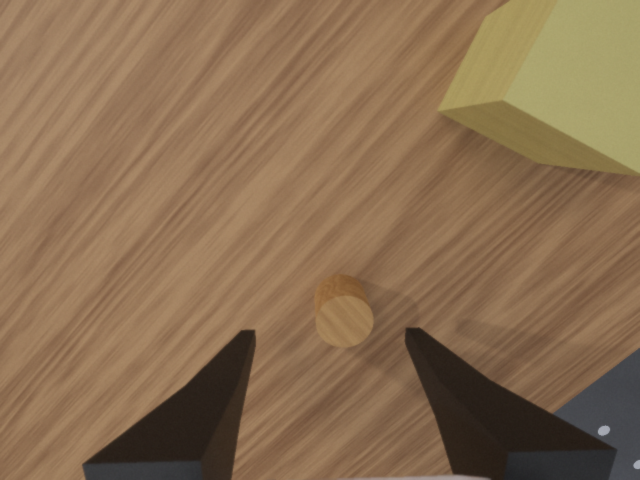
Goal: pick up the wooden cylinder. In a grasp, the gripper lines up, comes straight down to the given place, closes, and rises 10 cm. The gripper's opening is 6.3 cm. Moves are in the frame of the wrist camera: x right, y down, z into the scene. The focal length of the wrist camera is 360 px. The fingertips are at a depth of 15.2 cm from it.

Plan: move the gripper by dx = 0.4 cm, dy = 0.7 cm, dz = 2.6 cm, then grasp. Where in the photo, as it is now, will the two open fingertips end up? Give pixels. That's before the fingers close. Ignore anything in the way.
(274, 336) and (401, 334)

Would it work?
No.

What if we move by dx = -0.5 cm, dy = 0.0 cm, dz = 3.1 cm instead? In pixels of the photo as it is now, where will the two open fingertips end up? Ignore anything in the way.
(255, 320) and (380, 318)

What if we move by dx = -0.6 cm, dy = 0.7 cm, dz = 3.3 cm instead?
(256, 333) and (379, 332)

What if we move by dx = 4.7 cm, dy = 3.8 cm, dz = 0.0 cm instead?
(367, 427) and (515, 424)

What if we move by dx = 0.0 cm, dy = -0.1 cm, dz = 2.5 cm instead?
(265, 320) and (393, 318)

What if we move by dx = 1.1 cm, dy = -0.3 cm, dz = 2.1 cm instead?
(286, 318) and (417, 316)

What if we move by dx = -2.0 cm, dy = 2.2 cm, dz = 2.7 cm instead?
(224, 367) and (351, 364)
